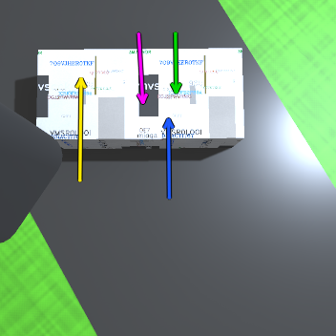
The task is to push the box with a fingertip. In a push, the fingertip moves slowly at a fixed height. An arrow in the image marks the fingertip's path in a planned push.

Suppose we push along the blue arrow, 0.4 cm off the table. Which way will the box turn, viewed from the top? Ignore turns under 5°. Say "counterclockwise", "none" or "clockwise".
counterclockwise
